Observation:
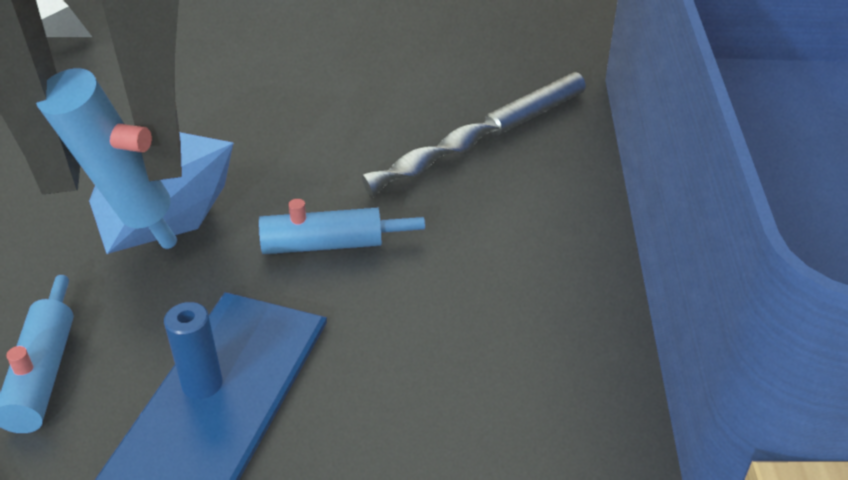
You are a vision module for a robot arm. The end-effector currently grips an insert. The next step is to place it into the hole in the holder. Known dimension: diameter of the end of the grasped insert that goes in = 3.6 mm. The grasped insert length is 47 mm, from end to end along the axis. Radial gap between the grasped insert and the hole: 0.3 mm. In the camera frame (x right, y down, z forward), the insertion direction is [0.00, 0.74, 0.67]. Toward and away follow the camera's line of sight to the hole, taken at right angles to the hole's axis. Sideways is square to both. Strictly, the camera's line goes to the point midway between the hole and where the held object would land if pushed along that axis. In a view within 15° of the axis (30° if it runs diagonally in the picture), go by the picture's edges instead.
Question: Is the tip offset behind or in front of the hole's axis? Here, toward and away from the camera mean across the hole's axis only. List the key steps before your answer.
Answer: Tip at (169, 241), hole at (185, 316)
Gap along the axis ≈ 20.6 mm
Pushed straight in, it lands at (185, 308)
Its miss has a component of 8.3 px away from the viewer
Scale that way ≈ 3.04 px/mm
Offset = 8.3 / 3.04 = 2.7 mm
=> behind
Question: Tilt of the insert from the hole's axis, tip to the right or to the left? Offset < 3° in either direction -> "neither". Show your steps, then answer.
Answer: Tip at (169, 241)
30 mm back along its center line: (108, 153)
If it were straight, that would be at (141, 127)
The difference has a component of 37.6 px to the left
At about 5.42 px/mm, that's 37.6 / 5.42 = 6.9 mm
Its rear end leans asin(6.9 / 30) = 13° that way, so its tip points to the right
=> right
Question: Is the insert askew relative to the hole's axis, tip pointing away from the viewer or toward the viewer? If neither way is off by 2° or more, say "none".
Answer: away
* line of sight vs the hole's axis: 45°
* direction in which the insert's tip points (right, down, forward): [0.16, 0.56, 0.81]
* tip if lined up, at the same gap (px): (169, 250)
